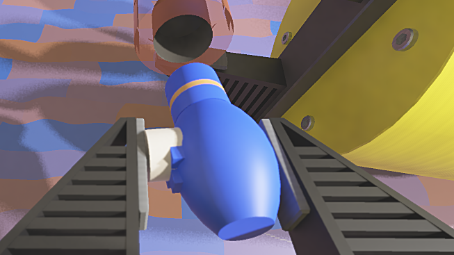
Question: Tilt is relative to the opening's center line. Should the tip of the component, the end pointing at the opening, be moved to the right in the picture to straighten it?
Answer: Yes
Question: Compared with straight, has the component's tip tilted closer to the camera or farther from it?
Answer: Farther from the camera.
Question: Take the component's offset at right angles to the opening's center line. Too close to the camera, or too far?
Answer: Too far.
